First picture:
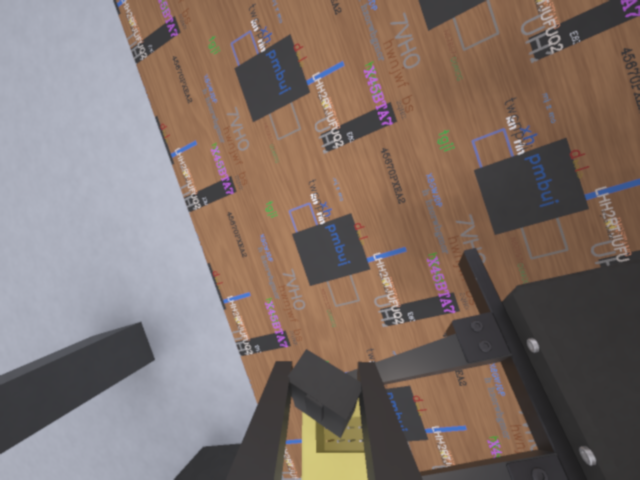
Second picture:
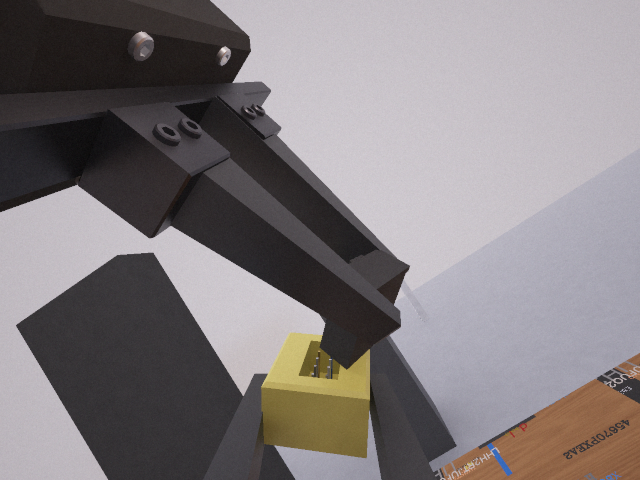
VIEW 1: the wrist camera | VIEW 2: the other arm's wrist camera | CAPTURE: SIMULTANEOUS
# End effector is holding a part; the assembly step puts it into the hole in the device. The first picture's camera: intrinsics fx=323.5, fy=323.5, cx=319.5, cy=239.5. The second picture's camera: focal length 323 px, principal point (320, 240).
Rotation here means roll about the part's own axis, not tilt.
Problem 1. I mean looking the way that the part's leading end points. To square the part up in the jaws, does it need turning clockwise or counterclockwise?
counterclockwise
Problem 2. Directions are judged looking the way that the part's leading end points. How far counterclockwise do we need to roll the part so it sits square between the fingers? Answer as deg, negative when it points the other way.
31
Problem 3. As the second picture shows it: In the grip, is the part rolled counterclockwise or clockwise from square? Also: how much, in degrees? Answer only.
clockwise, 31°
